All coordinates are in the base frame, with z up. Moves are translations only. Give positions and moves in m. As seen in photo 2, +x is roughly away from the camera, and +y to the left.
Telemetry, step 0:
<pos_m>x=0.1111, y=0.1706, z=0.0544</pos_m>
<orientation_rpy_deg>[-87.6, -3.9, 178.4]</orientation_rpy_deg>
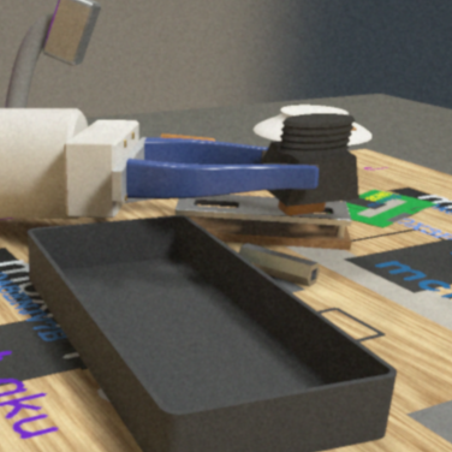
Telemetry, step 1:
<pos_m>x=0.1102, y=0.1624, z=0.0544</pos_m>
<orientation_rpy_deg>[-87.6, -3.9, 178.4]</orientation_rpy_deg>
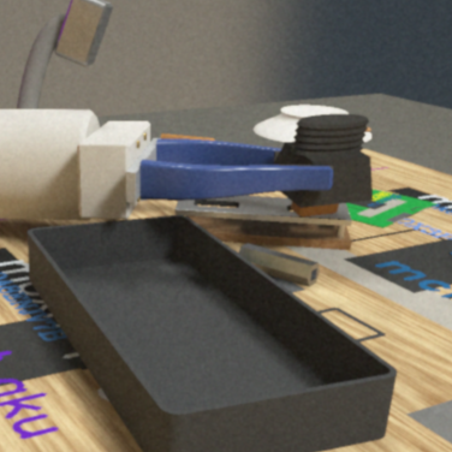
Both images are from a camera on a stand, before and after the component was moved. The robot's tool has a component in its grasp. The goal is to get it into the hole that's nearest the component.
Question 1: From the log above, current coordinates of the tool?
x=0.1102, y=0.1624, z=0.0544
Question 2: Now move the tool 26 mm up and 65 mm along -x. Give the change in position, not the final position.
x=-0.0650, y=0.0000, z=0.0260
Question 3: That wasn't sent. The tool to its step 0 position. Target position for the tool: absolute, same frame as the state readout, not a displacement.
x=0.1111, y=0.1706, z=0.0544
